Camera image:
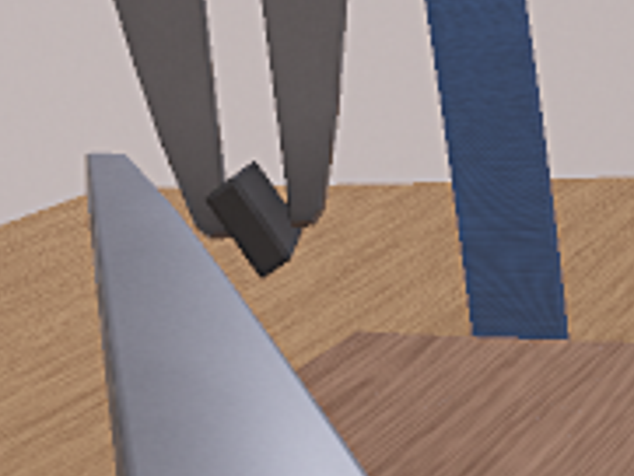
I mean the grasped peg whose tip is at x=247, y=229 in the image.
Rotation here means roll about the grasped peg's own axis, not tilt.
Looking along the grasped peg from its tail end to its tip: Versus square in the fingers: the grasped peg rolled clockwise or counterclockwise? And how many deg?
clockwise, 27 degrees
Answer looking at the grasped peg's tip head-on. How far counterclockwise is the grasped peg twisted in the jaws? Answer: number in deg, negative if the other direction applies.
27
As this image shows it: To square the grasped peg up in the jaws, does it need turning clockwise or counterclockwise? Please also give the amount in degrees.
clockwise, 27 degrees
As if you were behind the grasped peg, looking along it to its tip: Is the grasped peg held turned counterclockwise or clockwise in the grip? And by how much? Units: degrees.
clockwise, 27 degrees
